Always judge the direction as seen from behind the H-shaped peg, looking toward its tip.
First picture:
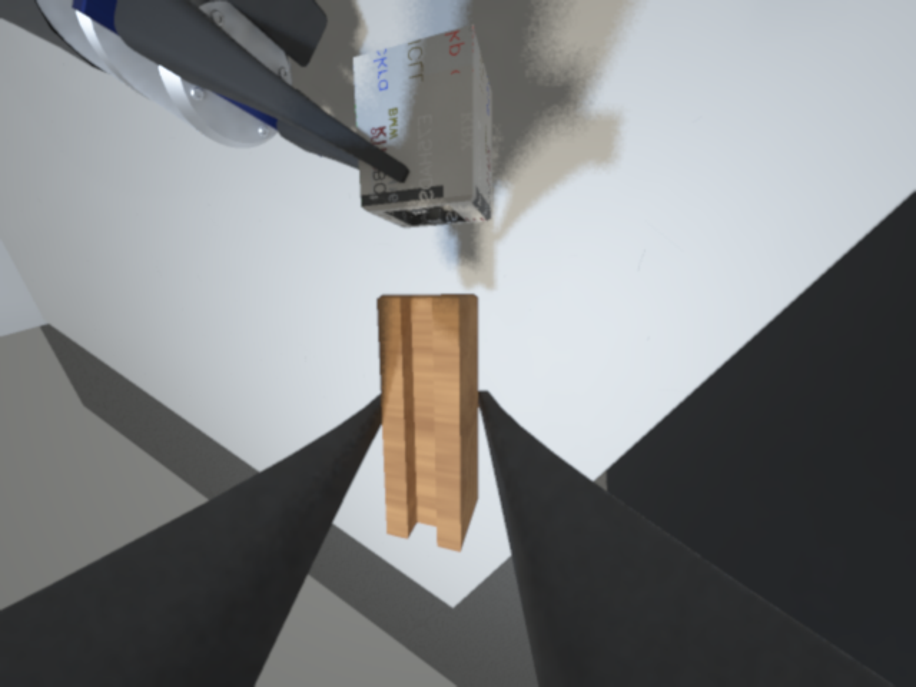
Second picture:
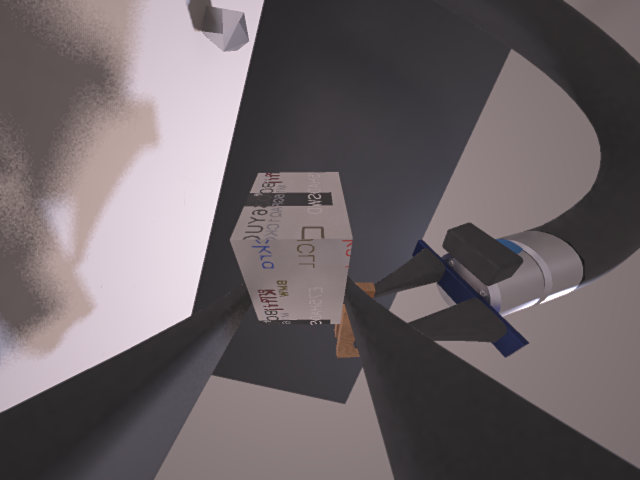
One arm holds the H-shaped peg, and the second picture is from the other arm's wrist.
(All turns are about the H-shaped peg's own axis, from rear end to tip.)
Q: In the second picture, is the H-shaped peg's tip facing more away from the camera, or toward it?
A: Toward

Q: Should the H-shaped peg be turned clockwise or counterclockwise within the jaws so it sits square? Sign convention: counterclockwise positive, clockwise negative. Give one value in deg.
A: -17
